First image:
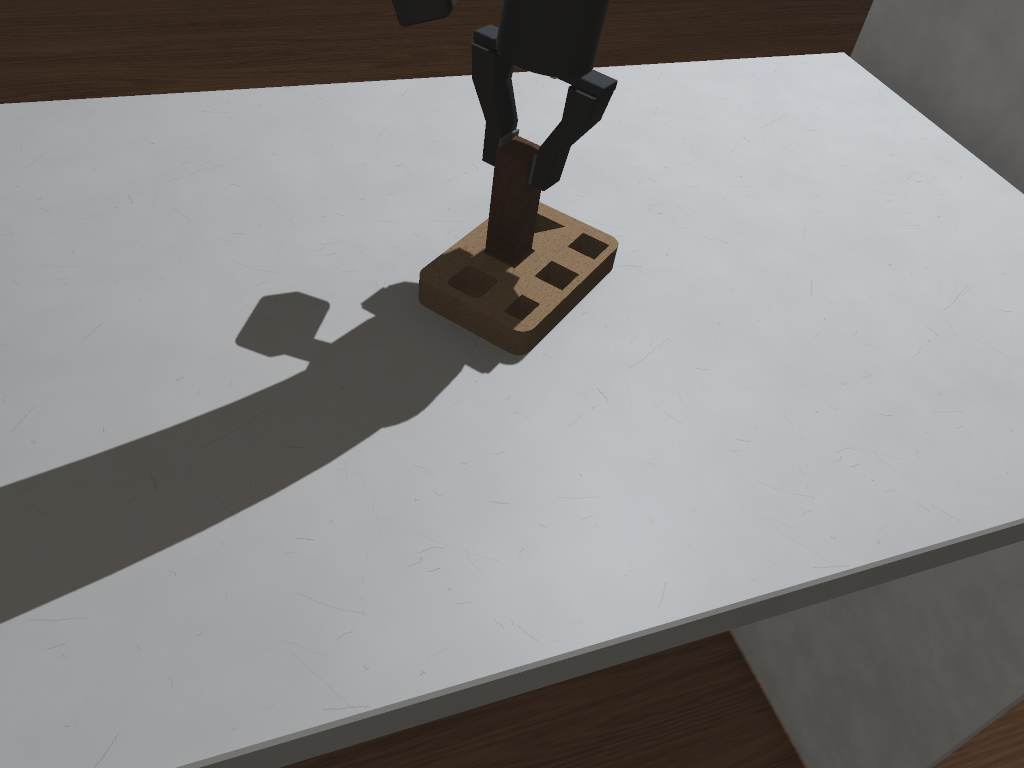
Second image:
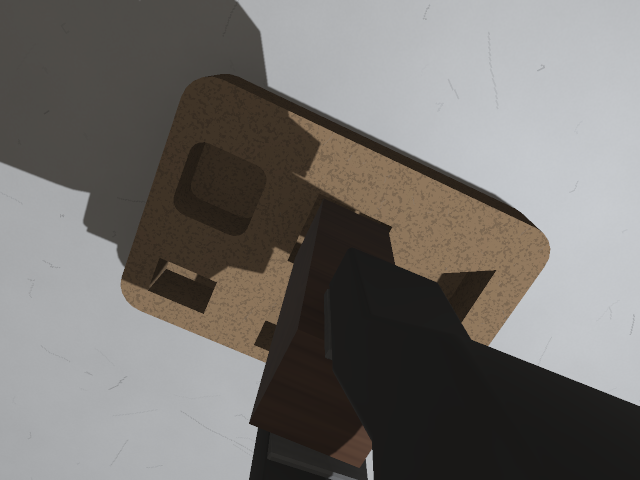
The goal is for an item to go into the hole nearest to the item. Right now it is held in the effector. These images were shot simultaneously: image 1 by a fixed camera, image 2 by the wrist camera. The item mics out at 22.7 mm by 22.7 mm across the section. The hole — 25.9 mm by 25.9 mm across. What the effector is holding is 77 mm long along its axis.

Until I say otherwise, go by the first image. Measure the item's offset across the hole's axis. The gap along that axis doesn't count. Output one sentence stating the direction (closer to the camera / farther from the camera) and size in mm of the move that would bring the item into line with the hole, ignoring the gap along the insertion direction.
Move it 1 mm closer to the camera.
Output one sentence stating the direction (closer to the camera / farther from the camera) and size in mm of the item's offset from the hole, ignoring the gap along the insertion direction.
The item is 1 mm farther from the camera.
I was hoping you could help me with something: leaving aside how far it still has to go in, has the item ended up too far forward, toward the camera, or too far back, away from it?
back
